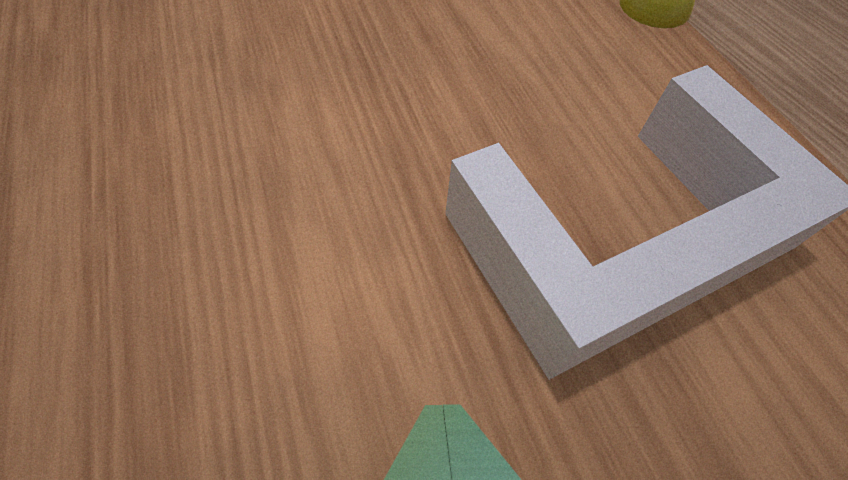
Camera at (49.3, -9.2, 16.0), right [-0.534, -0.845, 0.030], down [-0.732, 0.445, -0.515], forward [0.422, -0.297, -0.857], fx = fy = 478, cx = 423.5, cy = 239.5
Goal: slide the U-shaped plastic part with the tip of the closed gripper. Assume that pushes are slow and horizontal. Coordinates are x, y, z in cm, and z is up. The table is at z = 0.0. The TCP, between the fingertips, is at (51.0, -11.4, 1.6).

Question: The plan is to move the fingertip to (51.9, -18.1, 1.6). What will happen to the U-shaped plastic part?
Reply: It slides along with almost no turn.
